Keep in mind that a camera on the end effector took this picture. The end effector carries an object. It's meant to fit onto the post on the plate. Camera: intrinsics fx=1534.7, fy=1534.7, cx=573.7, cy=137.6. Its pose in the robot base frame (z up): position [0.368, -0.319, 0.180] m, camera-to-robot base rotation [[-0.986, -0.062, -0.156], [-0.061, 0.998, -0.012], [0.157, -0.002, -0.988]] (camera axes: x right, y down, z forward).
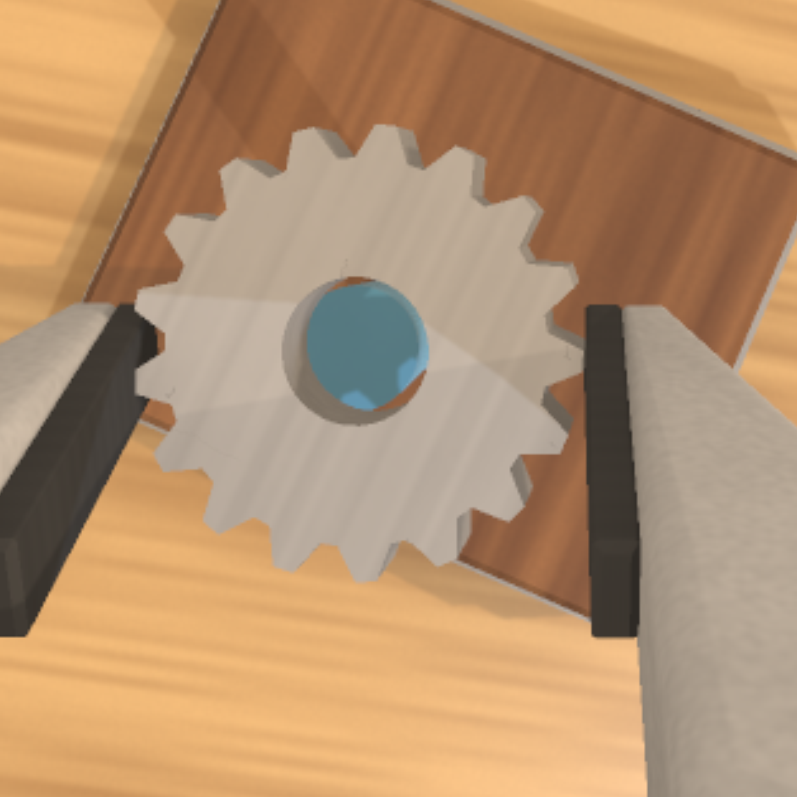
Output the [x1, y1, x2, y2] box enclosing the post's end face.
[292, 285, 418, 412]
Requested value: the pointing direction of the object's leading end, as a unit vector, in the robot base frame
[-0.21, 0.03, -0.98]
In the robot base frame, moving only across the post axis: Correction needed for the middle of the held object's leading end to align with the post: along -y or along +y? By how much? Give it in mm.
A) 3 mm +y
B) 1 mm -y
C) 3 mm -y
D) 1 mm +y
D
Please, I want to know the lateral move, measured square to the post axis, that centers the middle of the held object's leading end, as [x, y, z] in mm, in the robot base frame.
[2.3, 1.2, -0.3]
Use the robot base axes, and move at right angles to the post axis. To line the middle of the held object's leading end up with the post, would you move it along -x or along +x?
+x
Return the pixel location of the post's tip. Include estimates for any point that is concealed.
[355, 348]
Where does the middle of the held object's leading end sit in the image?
[375, 341]
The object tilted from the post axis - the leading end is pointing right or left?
Right
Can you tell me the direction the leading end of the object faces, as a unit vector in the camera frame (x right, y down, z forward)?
[0.05, 0.04, 1.00]
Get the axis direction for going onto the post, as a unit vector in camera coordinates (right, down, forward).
[-0.01, 0.07, 1.00]
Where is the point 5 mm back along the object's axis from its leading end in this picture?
[361, 348]
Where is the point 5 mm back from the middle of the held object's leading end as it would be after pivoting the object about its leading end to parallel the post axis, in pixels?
[365, 346]
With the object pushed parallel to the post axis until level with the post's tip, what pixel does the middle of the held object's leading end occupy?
[388, 333]
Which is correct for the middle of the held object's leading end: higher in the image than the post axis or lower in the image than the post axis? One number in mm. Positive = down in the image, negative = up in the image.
-1
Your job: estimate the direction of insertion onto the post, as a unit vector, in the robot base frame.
[-0.15, 0.06, -0.99]
